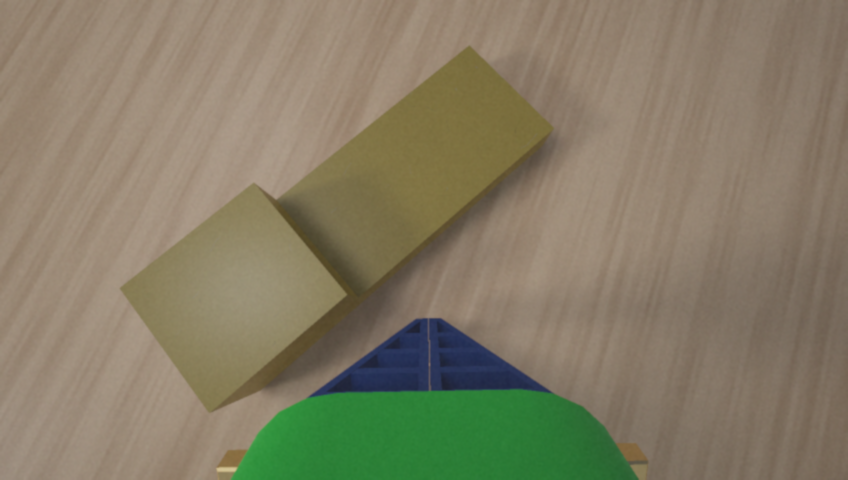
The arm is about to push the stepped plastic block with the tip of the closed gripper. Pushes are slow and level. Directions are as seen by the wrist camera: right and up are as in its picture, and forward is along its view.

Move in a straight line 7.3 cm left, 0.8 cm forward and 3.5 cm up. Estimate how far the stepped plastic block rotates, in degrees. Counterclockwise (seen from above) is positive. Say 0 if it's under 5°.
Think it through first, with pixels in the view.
The push goes from [428, 333] to [243, 241].
In the view, it goes mostly left.
The center of mass is at [336, 233].
The push's line passes below the center of mass.
Pushing left, below the center of mass, turns it clockwise.
Answer: -33

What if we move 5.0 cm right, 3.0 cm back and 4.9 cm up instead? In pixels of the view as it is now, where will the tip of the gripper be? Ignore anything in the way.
[595, 193]

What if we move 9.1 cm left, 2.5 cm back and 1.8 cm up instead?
[139, 294]
